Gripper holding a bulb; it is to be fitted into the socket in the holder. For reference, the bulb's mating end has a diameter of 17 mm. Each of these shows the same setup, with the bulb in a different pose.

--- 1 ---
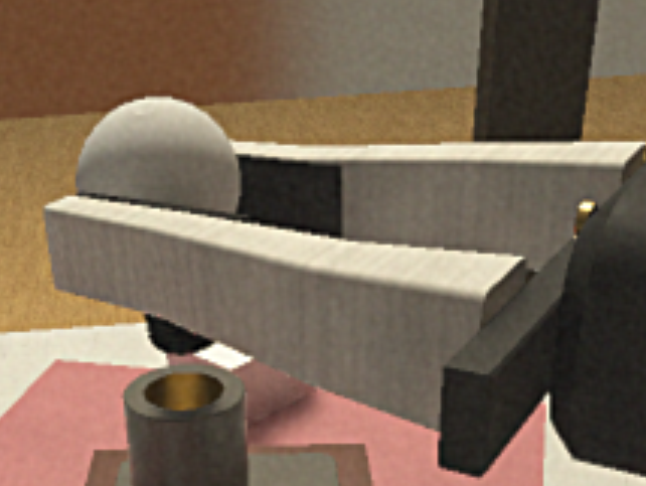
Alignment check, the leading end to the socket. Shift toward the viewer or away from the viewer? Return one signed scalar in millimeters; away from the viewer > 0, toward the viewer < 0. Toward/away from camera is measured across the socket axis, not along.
1.1
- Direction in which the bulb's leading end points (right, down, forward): [0.15, 0.71, 0.69]
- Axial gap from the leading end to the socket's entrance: 14.6 mm

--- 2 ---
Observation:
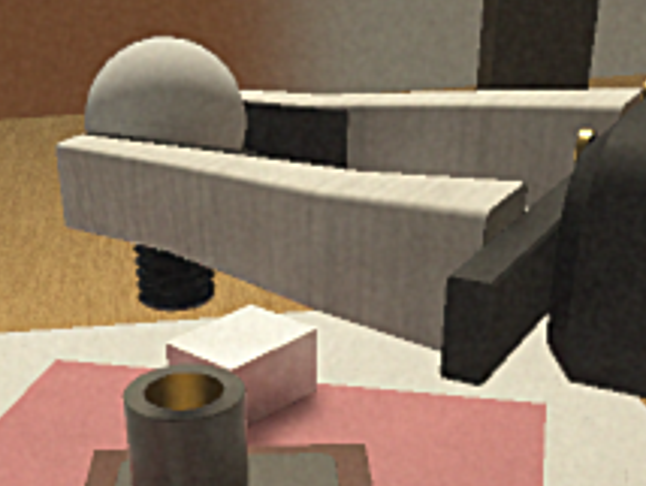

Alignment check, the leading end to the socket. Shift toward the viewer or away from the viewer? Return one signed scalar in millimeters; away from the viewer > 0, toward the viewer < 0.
-0.4
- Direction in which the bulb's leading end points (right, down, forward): [0.06, 0.86, 0.50]
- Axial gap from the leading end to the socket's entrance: 22.2 mm

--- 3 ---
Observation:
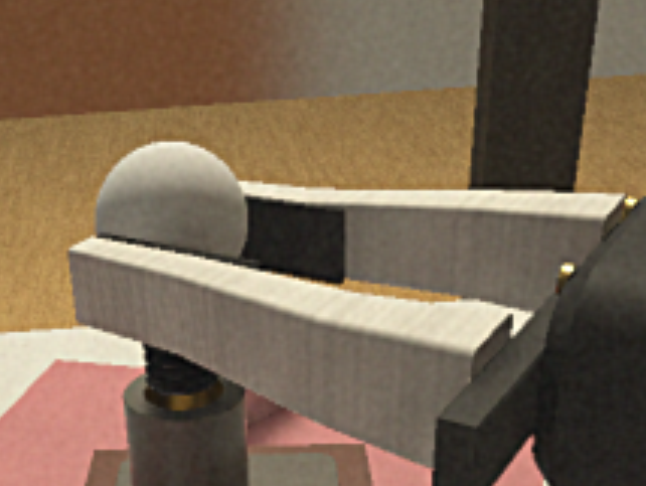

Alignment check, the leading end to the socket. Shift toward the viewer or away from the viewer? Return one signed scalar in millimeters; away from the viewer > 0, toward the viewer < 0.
0.0
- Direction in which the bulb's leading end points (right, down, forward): [0.06, 0.86, 0.50]
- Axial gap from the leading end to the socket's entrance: 2.8 mm

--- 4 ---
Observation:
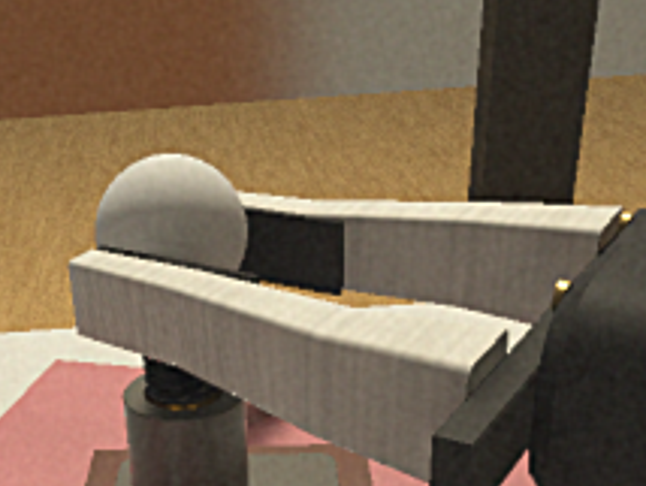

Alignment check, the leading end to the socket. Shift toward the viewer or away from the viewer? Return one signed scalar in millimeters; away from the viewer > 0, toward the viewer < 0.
-0.3
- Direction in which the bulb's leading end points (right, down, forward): [0.06, 0.87, 0.50]
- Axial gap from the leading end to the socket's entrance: 0.2 mm

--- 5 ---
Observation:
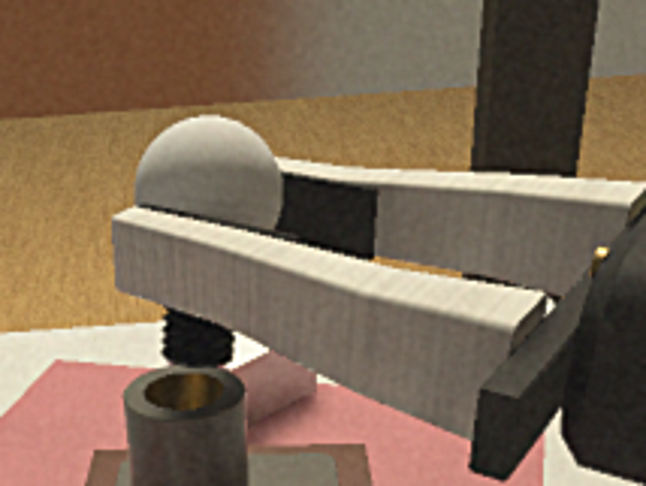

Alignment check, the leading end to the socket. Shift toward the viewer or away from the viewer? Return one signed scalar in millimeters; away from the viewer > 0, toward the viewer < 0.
-4.6
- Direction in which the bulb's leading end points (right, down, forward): [-0.06, 0.92, 0.39]
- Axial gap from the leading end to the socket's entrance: 5.7 mm

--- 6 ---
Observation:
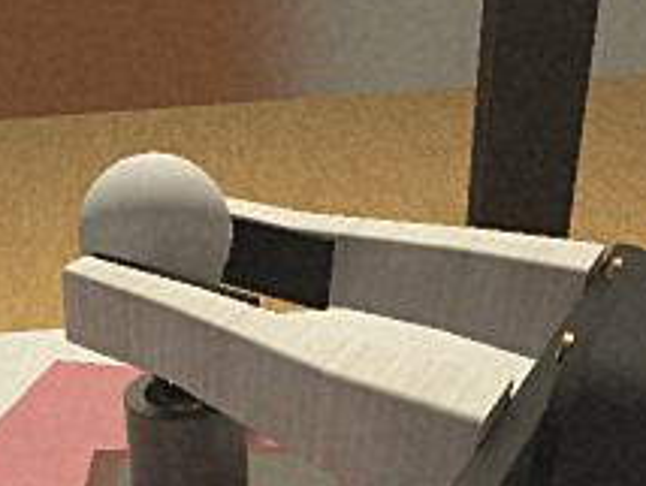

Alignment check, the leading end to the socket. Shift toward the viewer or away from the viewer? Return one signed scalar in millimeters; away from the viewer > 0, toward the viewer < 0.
1.6
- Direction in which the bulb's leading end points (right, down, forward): [0.22, 0.85, 0.49]
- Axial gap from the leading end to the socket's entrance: 1.5 mm

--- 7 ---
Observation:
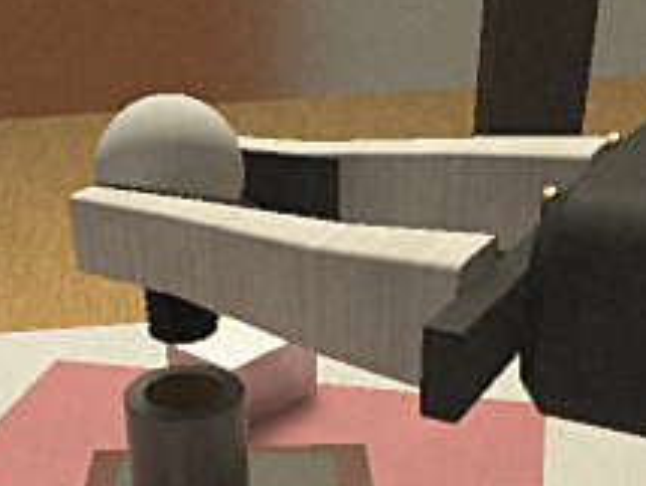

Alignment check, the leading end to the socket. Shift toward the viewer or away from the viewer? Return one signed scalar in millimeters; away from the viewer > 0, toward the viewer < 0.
-10.9
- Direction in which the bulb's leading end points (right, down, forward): [0.08, 0.85, 0.52]
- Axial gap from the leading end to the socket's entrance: 9.8 mm

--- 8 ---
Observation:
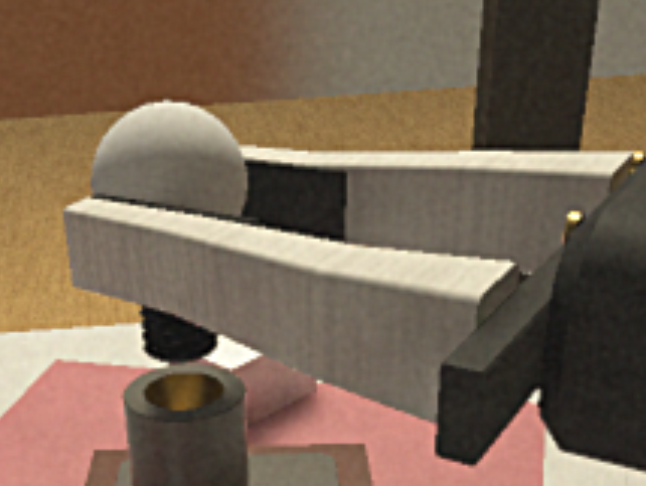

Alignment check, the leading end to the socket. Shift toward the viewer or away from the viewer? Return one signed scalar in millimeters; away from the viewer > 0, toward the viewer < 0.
-0.1
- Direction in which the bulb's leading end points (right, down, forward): [0.06, 0.86, 0.50]
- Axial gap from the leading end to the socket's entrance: 10.5 mm
